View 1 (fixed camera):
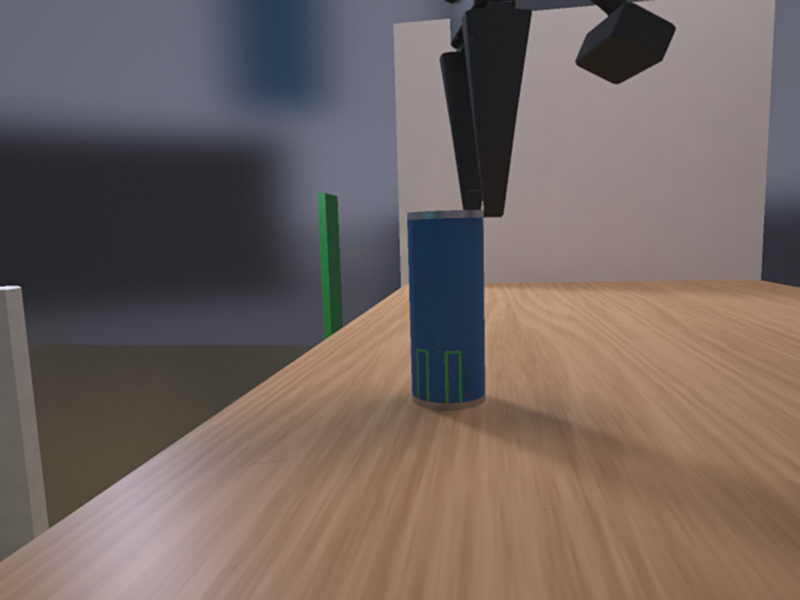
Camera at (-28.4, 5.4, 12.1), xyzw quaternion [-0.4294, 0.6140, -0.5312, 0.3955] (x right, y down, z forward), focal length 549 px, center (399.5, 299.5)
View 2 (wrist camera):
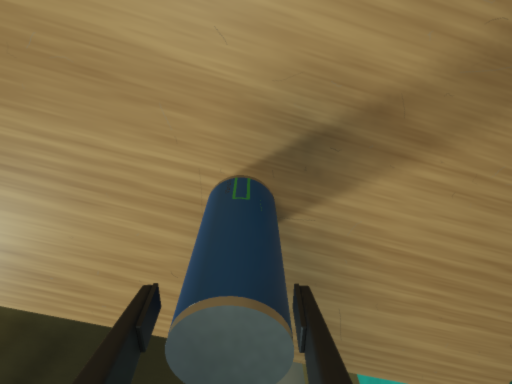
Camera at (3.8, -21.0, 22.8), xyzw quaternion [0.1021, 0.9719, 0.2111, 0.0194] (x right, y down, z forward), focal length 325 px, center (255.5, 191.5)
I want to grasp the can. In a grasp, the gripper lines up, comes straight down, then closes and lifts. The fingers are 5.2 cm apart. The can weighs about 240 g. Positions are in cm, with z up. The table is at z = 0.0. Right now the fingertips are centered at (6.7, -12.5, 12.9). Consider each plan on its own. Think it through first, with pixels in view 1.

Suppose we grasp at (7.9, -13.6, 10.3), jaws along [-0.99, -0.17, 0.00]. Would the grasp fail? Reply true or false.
Open fingertips: (468, 253) and (511, 255)
Their height above the table: 10.3 cm
Way in: clear.
Between the pads: nothing. They close 0.6 cm to the side of it.
Answer: true

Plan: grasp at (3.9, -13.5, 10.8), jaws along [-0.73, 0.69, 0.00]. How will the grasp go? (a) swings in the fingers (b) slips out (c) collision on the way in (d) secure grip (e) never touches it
Open fingertips: (506, 249) and (524, 246)
Their height above the table: 10.8 cm
Way in: clear.
Between the pads: nothing. They close 1.7 cm to the side of it.
Answer: e
